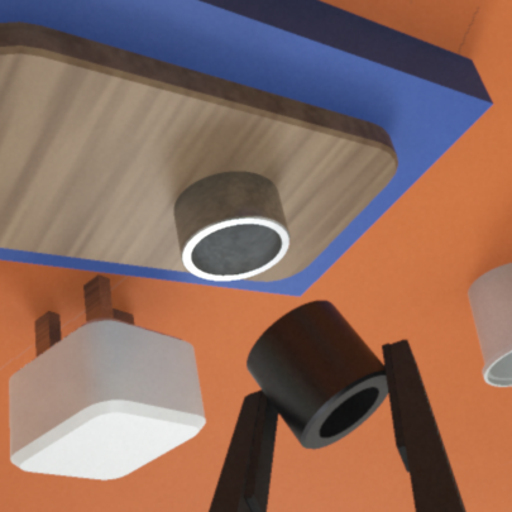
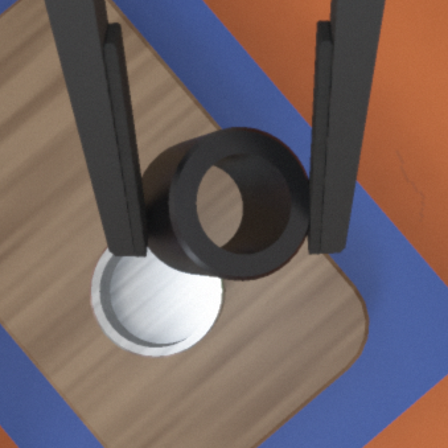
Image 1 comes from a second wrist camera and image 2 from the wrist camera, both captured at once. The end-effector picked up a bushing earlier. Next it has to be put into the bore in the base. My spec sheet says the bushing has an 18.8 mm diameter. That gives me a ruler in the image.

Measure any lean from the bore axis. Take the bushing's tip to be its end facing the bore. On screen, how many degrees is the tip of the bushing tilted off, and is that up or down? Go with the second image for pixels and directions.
3°, up
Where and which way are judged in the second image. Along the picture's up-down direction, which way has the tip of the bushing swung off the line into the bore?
Upward
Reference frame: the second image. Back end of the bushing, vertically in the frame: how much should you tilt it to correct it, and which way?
3°, up
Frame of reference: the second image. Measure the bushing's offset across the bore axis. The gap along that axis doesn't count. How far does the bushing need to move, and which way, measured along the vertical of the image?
11.6 mm toward the bottom
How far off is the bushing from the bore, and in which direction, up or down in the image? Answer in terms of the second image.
11.6 mm up
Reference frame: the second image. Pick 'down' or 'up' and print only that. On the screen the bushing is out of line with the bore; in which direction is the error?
up
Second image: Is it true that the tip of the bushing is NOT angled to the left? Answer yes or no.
no
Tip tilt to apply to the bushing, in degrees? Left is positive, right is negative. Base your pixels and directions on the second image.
-22°
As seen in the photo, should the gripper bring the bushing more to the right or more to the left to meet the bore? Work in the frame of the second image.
It should bring it more to the left.
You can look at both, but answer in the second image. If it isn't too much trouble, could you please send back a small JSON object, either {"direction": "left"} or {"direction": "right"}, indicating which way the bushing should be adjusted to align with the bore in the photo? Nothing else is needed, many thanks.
{"direction": "left"}
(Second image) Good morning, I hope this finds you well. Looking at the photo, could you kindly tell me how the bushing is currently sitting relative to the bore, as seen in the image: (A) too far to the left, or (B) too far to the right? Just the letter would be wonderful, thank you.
B
